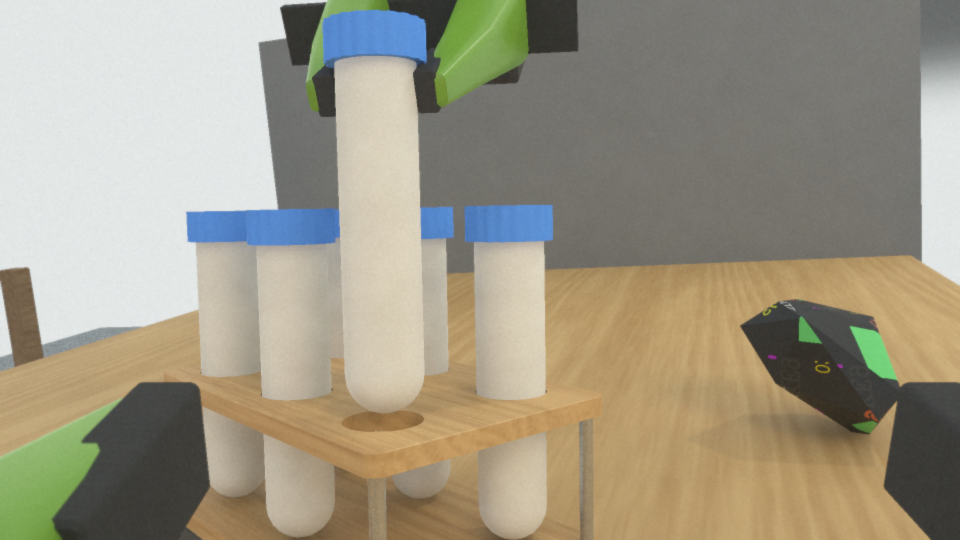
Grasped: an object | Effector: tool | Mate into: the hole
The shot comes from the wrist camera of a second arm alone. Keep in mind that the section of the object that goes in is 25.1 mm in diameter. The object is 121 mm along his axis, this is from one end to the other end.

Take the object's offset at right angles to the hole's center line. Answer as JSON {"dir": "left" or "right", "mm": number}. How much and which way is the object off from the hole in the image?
{"dir": "right", "mm": 1}
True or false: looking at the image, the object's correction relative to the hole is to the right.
False
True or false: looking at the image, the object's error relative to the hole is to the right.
True
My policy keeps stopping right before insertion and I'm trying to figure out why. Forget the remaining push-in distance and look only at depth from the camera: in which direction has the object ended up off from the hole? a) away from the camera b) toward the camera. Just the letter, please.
a
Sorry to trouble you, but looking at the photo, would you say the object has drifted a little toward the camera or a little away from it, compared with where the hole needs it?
away
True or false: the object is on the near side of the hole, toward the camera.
False
